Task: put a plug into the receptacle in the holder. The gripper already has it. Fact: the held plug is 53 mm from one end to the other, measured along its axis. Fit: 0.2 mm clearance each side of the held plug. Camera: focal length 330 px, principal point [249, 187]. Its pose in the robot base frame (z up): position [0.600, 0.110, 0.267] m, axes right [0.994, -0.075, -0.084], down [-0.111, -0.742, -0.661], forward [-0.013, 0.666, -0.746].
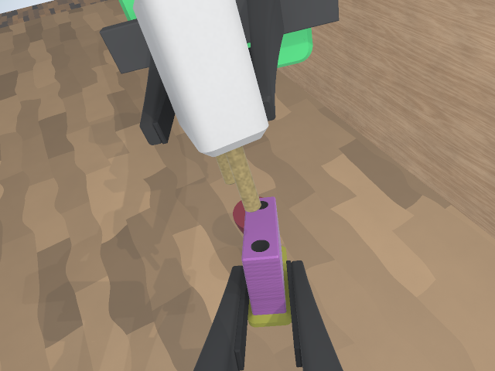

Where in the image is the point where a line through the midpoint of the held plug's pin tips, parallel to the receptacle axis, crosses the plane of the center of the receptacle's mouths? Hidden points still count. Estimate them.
[245, 215]
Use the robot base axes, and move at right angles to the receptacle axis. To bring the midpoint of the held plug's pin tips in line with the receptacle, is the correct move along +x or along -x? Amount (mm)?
3.9 mm +x
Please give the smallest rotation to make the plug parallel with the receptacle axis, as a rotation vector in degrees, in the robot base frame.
[1, 7, -3]
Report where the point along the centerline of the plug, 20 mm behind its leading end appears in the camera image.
[218, 127]
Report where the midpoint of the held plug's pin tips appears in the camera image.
[241, 193]
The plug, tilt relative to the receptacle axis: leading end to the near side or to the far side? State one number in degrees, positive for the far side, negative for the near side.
-1
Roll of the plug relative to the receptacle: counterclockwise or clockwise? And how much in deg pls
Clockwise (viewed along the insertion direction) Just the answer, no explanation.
22° counterclockwise
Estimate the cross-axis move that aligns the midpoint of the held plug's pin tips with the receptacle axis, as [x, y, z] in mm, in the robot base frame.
[3.9, -4.5, 1.7]
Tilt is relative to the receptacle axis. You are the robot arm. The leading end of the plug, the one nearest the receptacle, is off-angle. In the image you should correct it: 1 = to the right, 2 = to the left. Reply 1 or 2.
2
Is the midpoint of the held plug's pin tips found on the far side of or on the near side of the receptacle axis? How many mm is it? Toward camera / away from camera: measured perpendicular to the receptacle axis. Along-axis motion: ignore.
5.0 mm to the far side
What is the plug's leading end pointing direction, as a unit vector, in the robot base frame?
[0.17, -0.34, -0.93]
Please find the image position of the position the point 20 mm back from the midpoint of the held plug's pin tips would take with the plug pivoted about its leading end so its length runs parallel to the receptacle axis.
[229, 125]
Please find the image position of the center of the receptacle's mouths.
[260, 223]
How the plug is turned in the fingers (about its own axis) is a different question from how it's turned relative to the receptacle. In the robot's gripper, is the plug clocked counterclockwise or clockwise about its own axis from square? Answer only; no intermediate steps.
Counterclockwise
